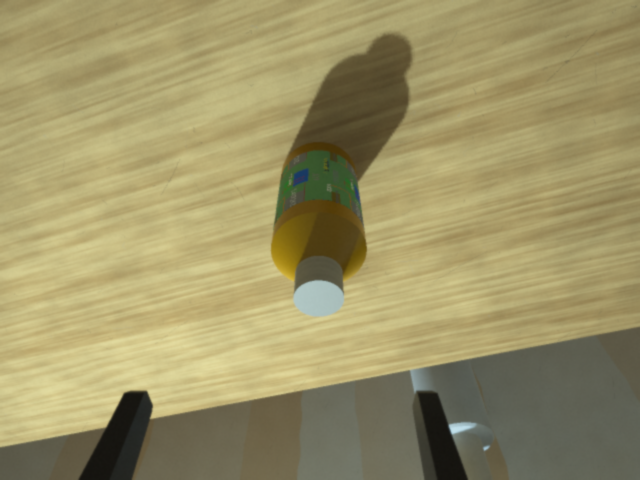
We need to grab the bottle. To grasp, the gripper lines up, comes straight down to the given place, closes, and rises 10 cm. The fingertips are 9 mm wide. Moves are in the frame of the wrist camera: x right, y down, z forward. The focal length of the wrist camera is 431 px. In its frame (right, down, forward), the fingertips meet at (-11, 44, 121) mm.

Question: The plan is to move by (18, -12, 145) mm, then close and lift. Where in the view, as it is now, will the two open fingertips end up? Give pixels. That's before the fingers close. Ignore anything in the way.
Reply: (271, 292) and (392, 293)

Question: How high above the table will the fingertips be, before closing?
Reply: 115 mm

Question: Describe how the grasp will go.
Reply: It slips out as the fingers close.

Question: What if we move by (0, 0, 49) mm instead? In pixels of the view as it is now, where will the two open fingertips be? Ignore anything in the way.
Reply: (198, 352) and (387, 352)
